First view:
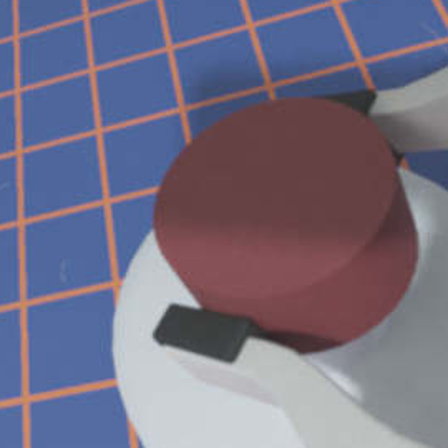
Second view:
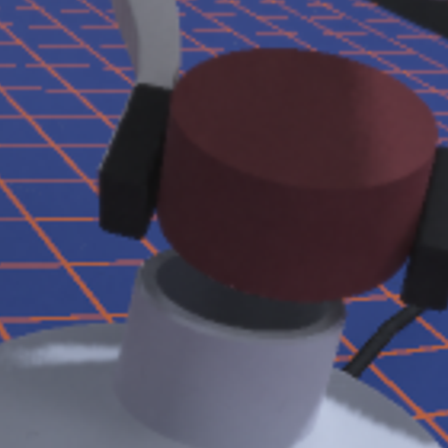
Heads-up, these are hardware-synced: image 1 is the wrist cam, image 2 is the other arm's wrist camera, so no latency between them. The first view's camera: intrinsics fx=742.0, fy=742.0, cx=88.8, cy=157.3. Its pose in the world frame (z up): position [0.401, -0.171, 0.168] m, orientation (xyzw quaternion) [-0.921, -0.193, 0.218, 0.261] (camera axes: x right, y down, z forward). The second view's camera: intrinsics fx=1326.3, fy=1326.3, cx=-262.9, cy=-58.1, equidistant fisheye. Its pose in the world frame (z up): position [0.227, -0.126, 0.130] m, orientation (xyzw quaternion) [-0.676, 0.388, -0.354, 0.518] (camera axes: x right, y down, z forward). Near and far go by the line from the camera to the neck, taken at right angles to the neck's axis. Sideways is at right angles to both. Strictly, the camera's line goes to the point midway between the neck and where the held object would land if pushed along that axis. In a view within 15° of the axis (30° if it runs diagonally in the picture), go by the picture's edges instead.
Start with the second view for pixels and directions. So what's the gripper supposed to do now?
Swing the held cap's rear end 12.8° further from the camera, pivoting on its leading end. Move the held cap 3.1 mm to the left and 2.1 mm nearer to the camera. Then slide it straight on.
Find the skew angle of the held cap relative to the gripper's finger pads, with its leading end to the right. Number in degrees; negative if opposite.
0.0
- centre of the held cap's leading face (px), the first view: [299, 252]
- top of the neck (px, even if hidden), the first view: [297, 257]
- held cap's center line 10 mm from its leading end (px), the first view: [276, 210]
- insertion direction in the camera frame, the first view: [0.30, 0.56, 0.77]
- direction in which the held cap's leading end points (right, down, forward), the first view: [0.47, 0.62, 0.63]
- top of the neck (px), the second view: [242, 289]
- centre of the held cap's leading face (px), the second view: [285, 221]
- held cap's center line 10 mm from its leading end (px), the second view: [298, 149]
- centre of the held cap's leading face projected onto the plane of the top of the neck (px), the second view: [269, 287]
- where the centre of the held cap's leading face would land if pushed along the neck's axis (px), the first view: [304, 279]
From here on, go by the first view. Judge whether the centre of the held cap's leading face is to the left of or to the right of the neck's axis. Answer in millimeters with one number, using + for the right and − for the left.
+0.4
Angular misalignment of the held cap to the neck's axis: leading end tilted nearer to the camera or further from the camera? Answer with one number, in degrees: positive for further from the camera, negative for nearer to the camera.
-7.4
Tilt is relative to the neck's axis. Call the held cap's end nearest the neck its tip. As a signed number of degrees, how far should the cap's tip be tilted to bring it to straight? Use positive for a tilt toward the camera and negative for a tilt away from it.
-7.4°
